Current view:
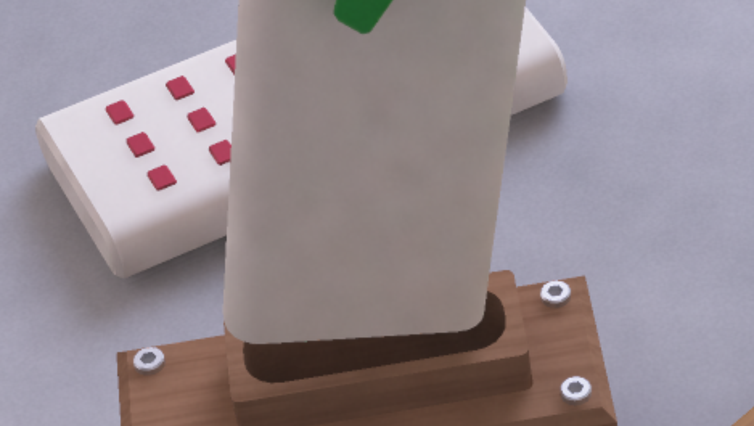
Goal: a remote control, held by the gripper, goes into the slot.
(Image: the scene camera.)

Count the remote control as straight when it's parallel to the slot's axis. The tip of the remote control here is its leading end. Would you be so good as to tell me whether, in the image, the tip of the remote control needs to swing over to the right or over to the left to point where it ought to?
It needs to swing 12° over to the right.
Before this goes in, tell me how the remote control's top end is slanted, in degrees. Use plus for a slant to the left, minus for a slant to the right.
-12°
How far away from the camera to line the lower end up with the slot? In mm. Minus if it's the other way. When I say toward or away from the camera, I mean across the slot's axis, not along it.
1
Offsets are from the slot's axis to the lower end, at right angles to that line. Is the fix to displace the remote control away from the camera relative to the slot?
Yes
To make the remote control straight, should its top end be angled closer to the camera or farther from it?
It should be angled closer to the camera.
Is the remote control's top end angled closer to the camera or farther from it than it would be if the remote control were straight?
It's angled farther from the camera.
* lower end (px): (353, 315)
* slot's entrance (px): (374, 334)
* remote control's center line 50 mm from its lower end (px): (377, 59)
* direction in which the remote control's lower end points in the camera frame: [-0.14, 0.74, 0.66]
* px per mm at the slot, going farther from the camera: 4.7
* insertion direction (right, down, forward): [0.06, 0.68, 0.73]
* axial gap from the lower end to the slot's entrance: 6 mm
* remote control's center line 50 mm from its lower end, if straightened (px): (307, 77)
